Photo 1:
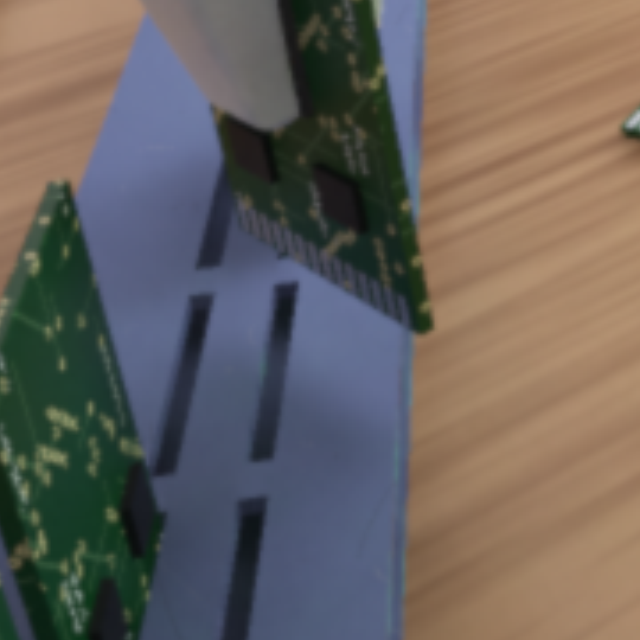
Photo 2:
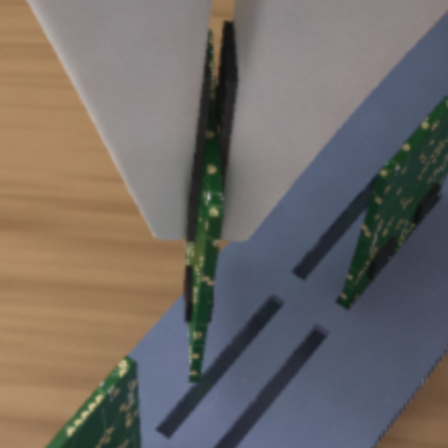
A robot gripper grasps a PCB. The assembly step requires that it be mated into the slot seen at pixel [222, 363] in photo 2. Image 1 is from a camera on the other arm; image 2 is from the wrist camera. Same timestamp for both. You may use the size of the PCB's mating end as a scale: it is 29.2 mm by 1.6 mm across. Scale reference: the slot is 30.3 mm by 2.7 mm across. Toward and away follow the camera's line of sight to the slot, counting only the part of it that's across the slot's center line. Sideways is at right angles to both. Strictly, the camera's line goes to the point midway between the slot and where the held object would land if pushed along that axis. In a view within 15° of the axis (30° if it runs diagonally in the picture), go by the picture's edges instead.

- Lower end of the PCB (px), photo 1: (333, 277)
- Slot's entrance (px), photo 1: (273, 365)
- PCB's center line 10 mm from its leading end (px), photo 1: (314, 191)
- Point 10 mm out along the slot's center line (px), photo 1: (254, 282)
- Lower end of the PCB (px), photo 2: (191, 295)
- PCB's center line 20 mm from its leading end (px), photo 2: (199, 217)
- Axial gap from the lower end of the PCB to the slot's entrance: 10.5 mm
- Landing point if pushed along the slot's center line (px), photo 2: (190, 328)
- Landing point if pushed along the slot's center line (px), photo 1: (351, 365)
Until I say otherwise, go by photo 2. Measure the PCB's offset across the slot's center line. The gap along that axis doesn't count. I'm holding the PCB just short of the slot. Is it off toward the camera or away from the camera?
It's off away from the camera.
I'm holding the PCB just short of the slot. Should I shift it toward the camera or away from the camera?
I should shift it toward the camera.
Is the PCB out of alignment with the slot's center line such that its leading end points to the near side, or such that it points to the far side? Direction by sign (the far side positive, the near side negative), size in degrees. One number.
-1
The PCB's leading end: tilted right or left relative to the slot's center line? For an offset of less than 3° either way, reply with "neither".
neither
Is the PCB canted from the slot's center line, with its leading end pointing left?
Yes
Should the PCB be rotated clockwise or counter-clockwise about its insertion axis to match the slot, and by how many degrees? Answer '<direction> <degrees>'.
clockwise 39
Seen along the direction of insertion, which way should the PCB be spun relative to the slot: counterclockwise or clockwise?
It should be spun clockwise.
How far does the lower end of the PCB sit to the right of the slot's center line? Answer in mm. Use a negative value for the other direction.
-5.4
